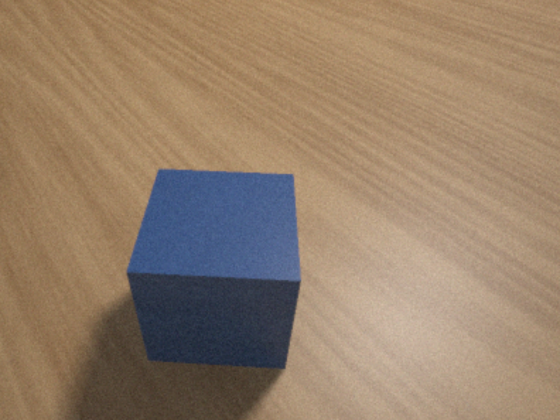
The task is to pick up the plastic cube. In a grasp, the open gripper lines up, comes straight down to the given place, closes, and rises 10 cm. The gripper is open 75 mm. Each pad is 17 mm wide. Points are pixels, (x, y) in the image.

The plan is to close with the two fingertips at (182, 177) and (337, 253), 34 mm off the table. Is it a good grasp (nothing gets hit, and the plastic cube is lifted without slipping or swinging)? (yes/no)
no
